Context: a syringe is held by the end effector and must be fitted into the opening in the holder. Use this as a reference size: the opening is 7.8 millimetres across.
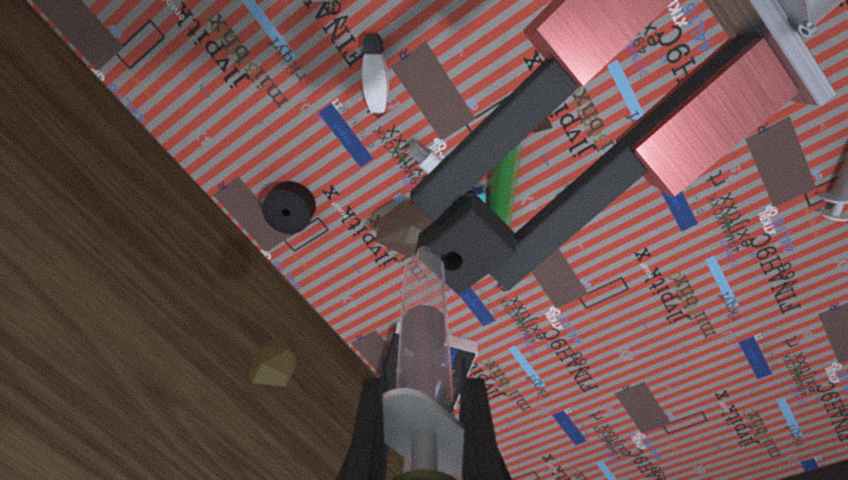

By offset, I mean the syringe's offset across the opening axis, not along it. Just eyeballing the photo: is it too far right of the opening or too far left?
It's too far left.
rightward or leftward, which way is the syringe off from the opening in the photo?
leftward
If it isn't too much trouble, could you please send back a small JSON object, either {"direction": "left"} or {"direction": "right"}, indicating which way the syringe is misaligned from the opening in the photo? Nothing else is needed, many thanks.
{"direction": "left"}
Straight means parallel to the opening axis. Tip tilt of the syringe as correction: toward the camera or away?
As correction, the tip should be tilted 3.6° toward the camera.
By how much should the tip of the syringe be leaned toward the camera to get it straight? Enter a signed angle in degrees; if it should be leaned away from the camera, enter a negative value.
3.6°
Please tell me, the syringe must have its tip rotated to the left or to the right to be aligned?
To the right.
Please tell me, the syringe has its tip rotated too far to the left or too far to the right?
Too far to the left.
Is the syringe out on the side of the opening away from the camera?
No
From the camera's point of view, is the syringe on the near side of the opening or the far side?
The near side.
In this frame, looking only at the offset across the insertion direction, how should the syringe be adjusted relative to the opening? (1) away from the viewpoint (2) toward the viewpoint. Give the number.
1
